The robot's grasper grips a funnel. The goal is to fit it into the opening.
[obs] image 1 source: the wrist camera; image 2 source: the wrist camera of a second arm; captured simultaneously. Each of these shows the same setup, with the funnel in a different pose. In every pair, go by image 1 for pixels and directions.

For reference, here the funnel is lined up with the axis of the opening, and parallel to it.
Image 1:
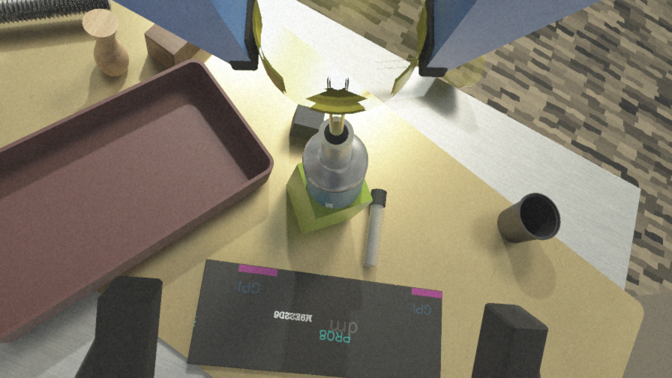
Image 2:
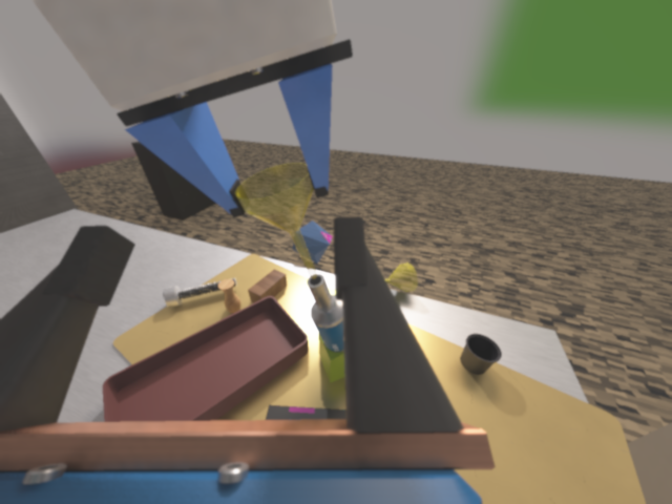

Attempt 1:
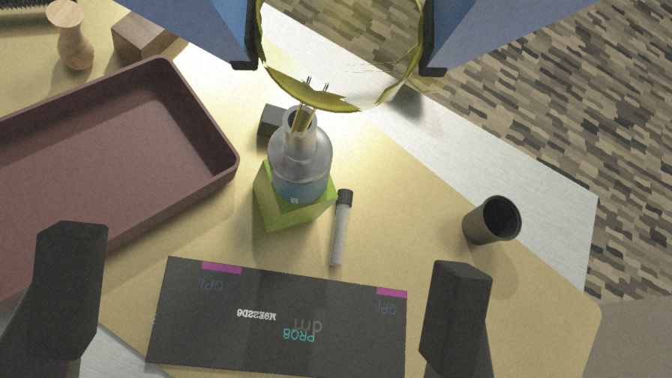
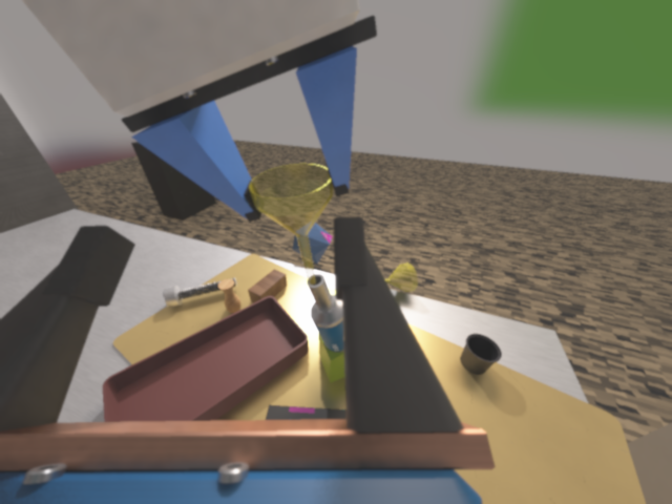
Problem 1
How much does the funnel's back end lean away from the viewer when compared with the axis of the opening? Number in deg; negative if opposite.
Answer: -1
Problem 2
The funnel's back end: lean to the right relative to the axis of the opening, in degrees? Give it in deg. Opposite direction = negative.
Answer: +9

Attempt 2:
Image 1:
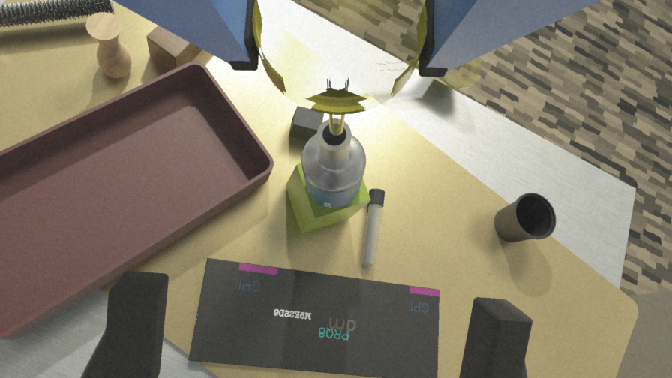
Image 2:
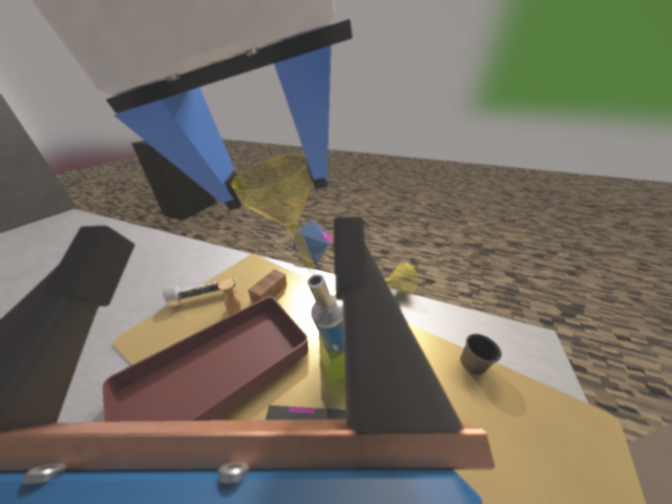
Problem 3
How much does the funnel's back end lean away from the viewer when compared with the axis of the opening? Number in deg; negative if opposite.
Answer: 0
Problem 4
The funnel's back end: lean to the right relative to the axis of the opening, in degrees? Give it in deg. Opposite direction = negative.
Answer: 0

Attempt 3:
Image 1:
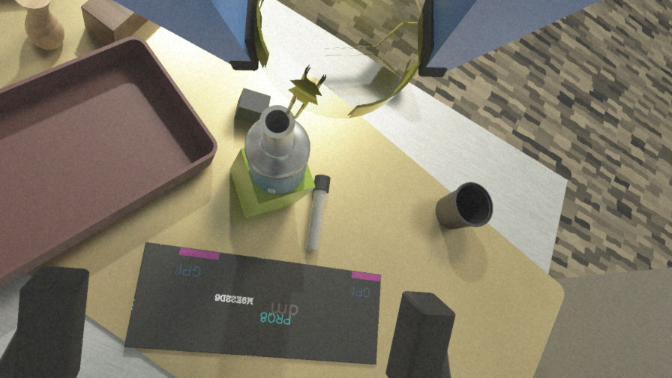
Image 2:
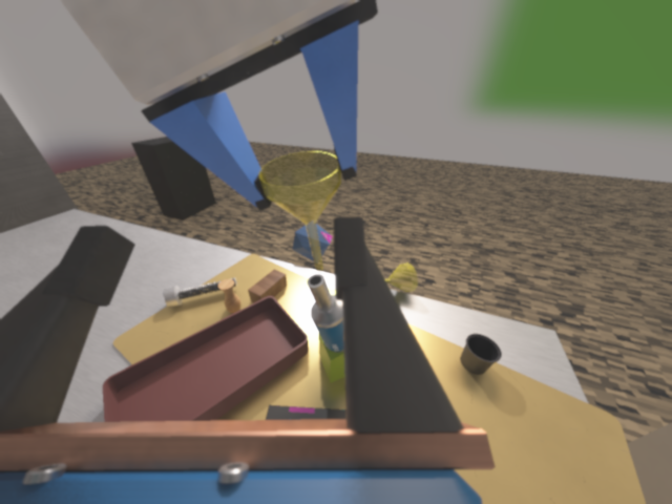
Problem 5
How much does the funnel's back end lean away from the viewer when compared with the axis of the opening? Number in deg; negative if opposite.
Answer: -3
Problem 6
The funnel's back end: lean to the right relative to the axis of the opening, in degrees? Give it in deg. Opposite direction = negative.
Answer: +8
